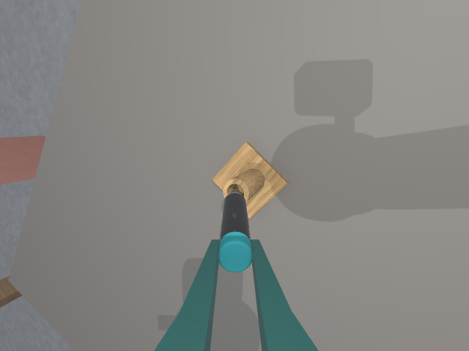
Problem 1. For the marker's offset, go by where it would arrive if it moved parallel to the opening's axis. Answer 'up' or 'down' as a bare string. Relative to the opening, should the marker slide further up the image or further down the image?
down
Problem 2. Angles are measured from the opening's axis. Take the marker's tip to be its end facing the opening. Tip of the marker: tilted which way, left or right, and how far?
22° to the left
